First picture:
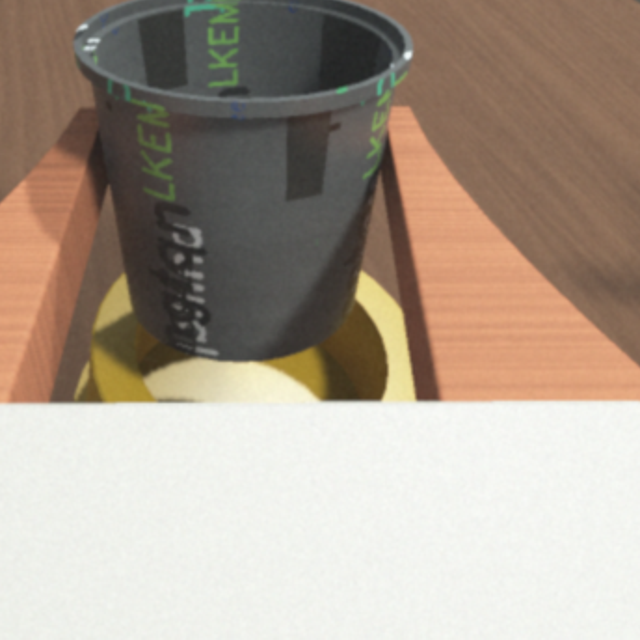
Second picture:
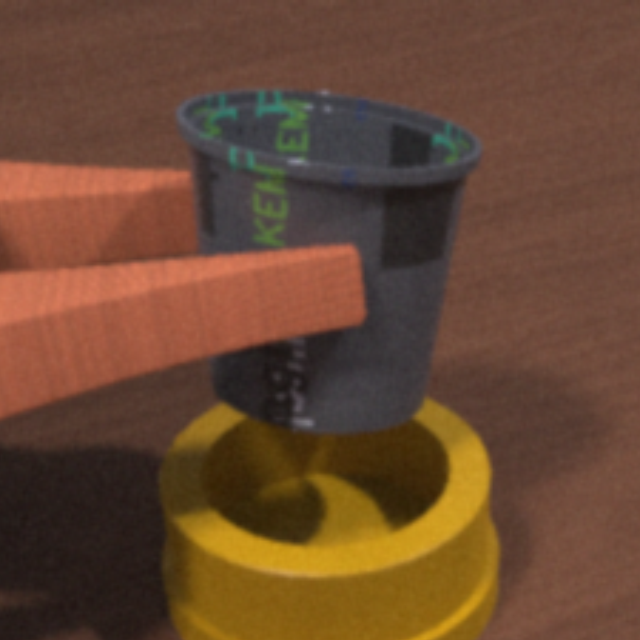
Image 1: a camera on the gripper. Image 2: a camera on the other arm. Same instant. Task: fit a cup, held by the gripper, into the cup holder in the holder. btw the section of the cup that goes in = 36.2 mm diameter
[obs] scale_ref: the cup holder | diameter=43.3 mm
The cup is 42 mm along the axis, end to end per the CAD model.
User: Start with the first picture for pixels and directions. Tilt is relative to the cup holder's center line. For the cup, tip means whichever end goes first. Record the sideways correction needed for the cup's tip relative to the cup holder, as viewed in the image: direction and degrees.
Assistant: Left, 10°
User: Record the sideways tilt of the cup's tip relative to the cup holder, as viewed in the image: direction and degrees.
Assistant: Right, 10°
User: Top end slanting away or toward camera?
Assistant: away
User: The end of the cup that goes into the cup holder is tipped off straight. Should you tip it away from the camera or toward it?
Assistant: away
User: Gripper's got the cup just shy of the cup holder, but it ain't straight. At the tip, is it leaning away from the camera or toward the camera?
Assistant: Toward
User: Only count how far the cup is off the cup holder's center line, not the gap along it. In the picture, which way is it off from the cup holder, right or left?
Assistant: left
